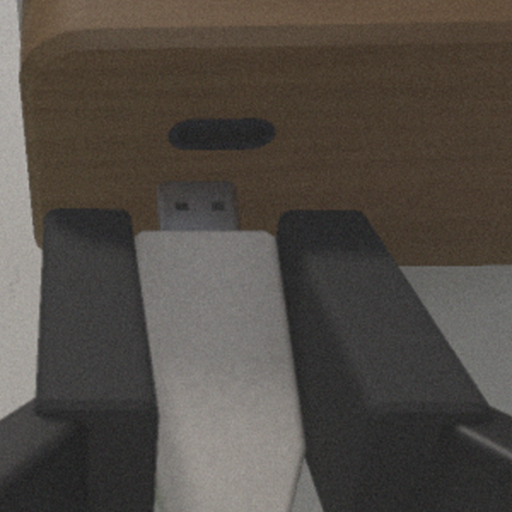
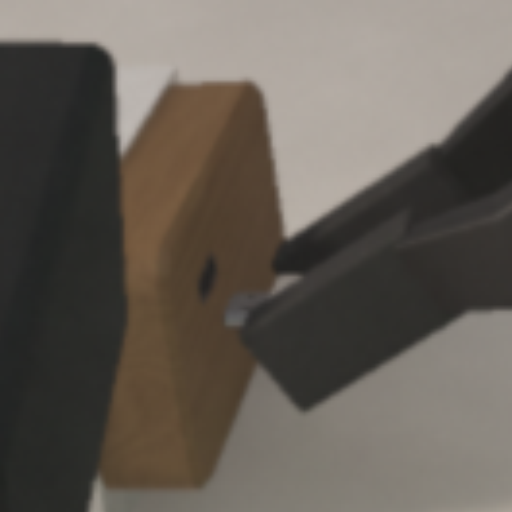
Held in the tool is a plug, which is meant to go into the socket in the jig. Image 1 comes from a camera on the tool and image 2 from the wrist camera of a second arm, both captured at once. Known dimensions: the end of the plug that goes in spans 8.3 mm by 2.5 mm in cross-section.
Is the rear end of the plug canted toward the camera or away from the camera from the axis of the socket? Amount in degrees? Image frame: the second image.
0 deg

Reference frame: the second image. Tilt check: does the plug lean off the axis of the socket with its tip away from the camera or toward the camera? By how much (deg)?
0 deg

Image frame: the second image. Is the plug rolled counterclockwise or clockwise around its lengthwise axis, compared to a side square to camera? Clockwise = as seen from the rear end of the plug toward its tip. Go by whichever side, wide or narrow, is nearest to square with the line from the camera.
counterclockwise
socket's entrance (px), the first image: (221, 134)
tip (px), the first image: (196, 186)
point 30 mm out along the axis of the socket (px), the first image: (252, 412)
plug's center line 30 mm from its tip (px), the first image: (222, 469)
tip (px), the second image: (229, 310)
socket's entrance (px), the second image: (207, 278)
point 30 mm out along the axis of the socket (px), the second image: (395, 273)
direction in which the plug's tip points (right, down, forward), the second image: [-0.98, 0.06, 0.21]
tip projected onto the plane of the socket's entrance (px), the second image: (207, 310)
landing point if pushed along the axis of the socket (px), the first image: (193, 160)

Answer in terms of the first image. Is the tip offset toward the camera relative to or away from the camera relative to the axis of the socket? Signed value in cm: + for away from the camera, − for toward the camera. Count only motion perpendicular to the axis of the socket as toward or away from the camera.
+0.39

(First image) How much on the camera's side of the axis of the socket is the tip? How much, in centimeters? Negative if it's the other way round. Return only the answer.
-0.39

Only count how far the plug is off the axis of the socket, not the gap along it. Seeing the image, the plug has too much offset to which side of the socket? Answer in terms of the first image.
The left

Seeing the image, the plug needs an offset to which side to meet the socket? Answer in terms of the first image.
The right
